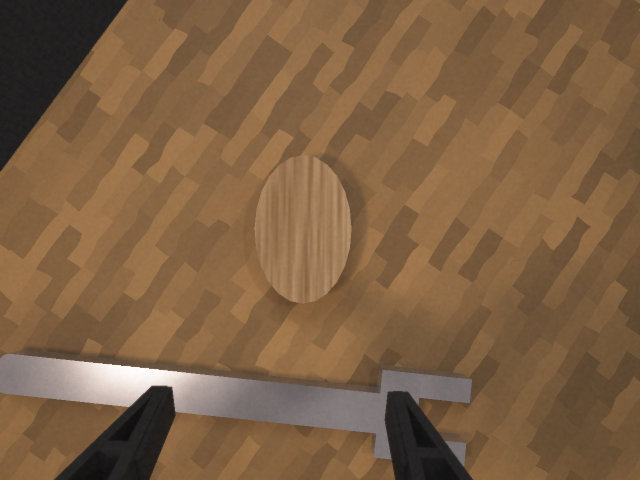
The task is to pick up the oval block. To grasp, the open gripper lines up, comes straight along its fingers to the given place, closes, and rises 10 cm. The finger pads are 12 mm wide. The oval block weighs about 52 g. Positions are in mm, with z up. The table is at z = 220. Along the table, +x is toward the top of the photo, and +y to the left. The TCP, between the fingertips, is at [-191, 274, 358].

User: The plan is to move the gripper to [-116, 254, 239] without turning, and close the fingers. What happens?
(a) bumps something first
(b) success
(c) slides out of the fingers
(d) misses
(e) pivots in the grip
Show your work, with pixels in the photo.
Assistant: Open fingertips: [274, 207] and [386, 210]
Their height above the table: 19 mm
Way in: a finger hits the oval block at [270, 220].
Answer: a
